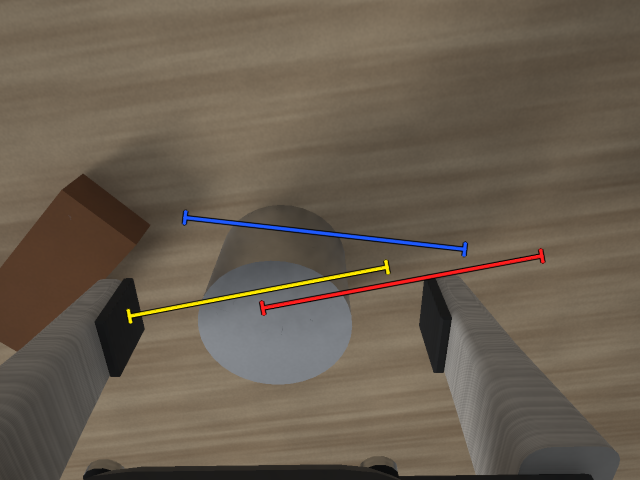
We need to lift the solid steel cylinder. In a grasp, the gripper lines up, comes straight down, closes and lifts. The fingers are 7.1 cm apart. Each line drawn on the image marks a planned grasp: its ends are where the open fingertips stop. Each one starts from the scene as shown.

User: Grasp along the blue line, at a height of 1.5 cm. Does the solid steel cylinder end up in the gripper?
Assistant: No

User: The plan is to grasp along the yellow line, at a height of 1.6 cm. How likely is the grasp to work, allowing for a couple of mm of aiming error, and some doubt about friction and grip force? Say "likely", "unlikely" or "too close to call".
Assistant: likely
